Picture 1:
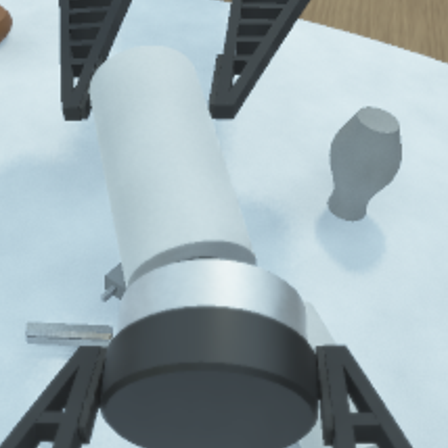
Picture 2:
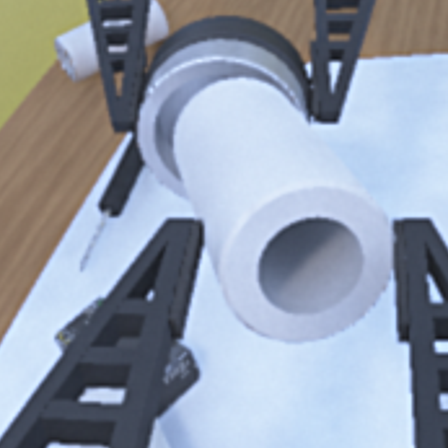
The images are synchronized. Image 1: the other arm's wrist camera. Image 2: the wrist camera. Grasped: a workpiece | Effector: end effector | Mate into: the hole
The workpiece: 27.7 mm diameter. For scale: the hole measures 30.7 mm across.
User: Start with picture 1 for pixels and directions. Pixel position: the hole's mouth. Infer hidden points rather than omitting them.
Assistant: (212, 316)

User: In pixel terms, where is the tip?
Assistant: (192, 278)

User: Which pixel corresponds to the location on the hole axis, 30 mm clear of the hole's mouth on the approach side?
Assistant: (216, 210)

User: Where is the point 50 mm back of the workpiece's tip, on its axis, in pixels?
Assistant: (149, 110)

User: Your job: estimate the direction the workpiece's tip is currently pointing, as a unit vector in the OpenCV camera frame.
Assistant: [0.23, 0.92, -0.33]

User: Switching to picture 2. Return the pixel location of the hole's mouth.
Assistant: (221, 136)

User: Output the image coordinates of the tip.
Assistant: (237, 140)

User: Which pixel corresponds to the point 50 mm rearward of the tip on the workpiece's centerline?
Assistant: (295, 239)

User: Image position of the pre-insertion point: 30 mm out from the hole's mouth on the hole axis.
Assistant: (210, 210)

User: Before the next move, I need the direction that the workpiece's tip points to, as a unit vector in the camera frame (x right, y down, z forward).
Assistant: [-0.24, -0.45, 0.86]

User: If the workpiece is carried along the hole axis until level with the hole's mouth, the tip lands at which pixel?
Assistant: (239, 124)

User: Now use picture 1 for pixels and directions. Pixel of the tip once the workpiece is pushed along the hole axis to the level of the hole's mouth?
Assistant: (190, 308)

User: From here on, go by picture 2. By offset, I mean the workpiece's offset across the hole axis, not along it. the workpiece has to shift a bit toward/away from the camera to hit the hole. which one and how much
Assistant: away, 4 mm

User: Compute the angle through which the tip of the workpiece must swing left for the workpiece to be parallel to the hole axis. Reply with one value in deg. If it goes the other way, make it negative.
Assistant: -12

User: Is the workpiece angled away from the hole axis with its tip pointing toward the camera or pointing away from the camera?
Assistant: Away

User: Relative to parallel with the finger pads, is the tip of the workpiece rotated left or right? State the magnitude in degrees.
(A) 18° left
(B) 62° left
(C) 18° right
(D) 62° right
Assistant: A
